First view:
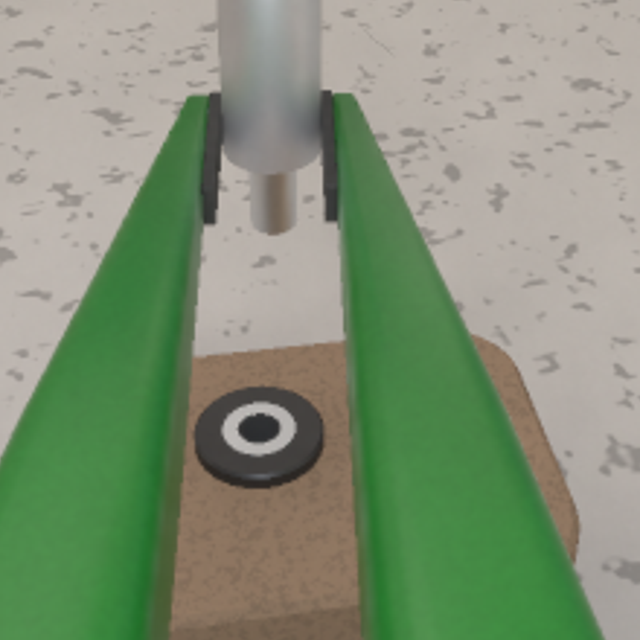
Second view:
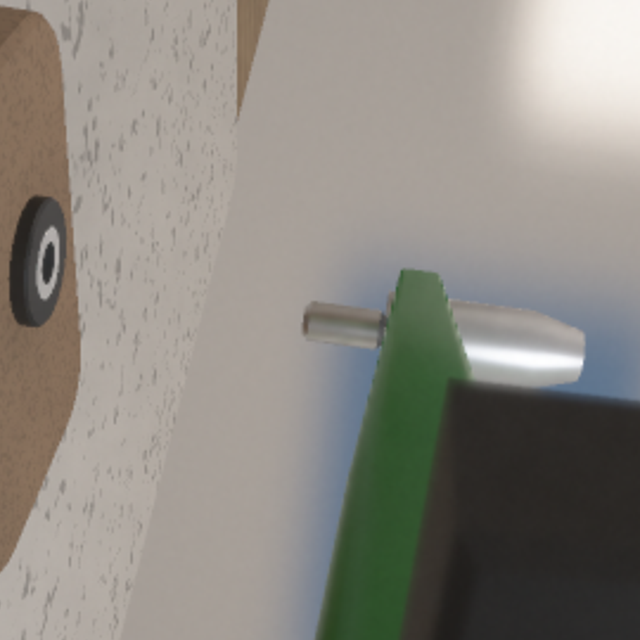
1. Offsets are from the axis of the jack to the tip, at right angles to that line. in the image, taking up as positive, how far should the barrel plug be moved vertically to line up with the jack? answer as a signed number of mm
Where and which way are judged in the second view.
+3 mm
